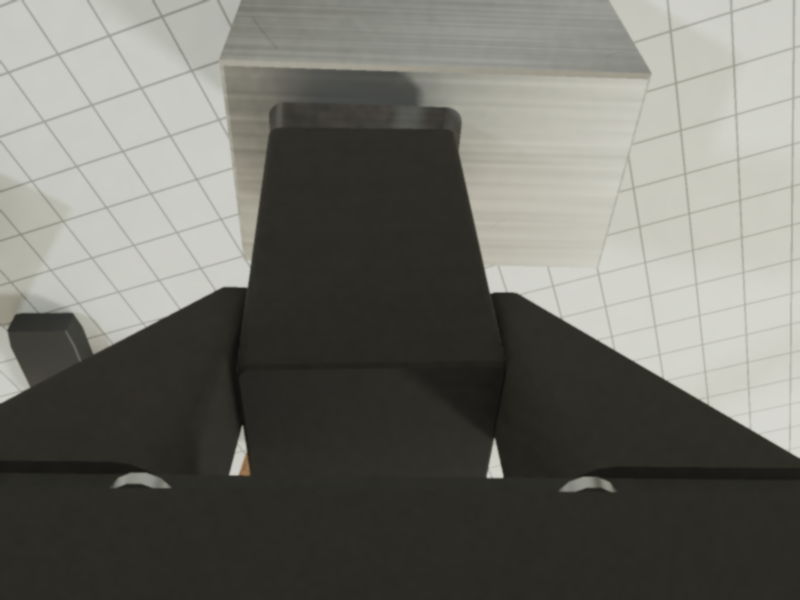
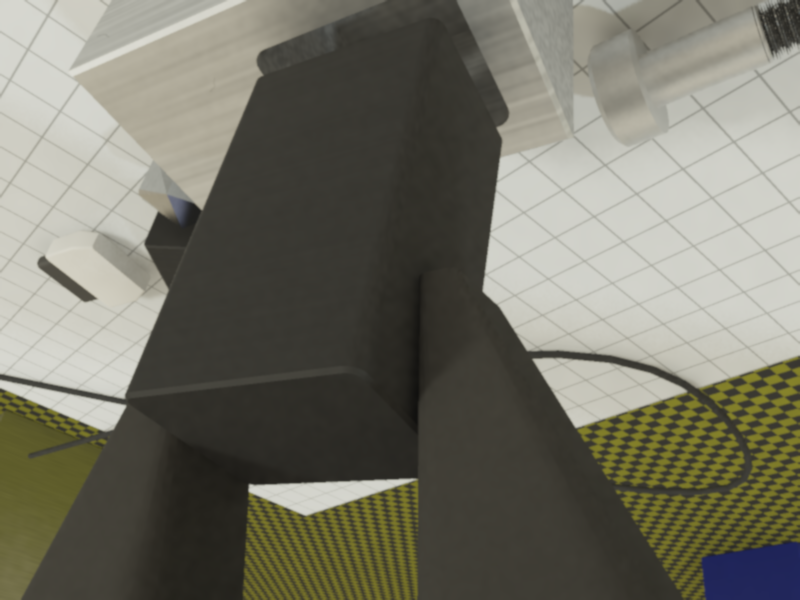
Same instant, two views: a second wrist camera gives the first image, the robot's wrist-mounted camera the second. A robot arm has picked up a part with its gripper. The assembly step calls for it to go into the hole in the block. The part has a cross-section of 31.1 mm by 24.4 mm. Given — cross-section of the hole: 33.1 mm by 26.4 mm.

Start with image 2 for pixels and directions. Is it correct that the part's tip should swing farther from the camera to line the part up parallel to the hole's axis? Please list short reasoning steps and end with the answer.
Tip at (380, 111)
50 mm back along its center line: (301, 406)
If it were straight, that would be at (316, 403)
The difference has a component of 5.9 px farther from the camera
At about 4.06 px/mm, that's 5.9 / 4.06 = 1.5 mm
Its rear end leans asin(1.5 / 50) = 2° that way, so its tip points closer to the camera
Final answer: Yes
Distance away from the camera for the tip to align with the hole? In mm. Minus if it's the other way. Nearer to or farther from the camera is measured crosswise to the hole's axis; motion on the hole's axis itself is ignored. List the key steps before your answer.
Image 2: tip at (380, 111), hole at (383, 89)
Image 1: tip at (362, 189), hole at (365, 171)
Let g be the gap along the axis, d the offset away from image 2's camera, and s the offset to the right in image 2
s ≈ 0.3 mm
In image 2 it looks 3.2 mm out along the axis: 0.63 g + 0.77 d = 3.2
In image 1 it looks 3.1 mm out along the axis: 0.53 g - 0.67 d - 0.51 s = 3.1
Solving: g = 5.6 mm, d = -0.4 mm
Final answer: 0.4
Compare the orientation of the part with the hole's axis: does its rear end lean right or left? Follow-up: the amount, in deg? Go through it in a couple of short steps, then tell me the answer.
Tip at (380, 111)
50 mm back along its center line: (301, 406)
If it were straight, that would be at (316, 403)
The difference has a component of 14.0 px left
At about 8.9 px/mm, that's 14.0 / 8.9 = 1.6 mm
Its rear end leans asin(1.6 / 50) = 2° that way, so its tip points right
Final answer: Left, 2 deg
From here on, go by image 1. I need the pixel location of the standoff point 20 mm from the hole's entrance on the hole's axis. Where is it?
(363, 238)
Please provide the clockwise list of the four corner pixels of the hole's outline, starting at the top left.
(267, 101), (463, 107), (450, 232), (277, 228)
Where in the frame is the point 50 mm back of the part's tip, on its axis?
(370, 408)
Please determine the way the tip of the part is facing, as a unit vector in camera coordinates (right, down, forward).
[-0.06, -0.67, 0.74]
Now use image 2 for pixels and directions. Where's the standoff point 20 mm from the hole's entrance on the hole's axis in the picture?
(363, 180)
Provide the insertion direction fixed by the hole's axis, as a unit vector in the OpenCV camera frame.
[0.13, -0.80, 0.58]
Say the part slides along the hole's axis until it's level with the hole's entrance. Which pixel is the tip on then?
(385, 87)
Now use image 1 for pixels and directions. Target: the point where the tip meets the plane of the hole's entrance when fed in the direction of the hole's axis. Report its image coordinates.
(362, 172)
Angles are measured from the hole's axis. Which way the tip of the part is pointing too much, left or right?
It points too much to the left.
